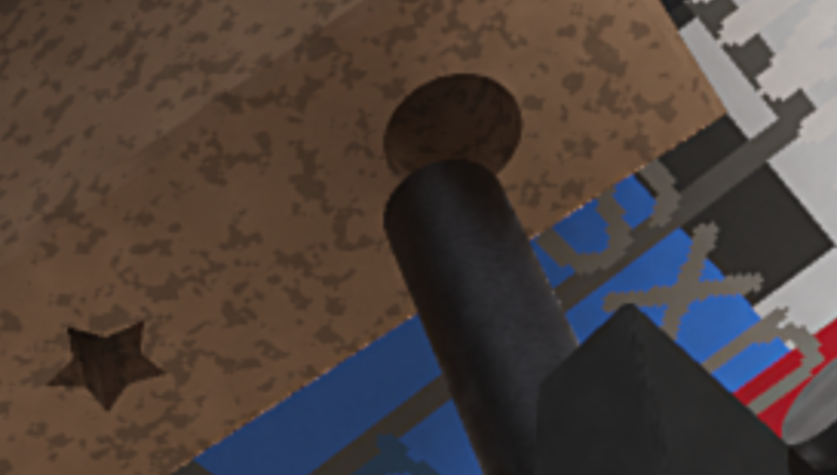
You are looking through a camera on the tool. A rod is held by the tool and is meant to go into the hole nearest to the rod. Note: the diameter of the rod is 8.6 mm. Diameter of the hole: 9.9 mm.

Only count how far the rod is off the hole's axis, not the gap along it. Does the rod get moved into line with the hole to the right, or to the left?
right

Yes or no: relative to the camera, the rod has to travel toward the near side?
Yes

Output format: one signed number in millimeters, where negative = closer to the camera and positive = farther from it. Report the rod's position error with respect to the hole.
1

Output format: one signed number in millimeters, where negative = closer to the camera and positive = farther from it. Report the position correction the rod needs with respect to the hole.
-1
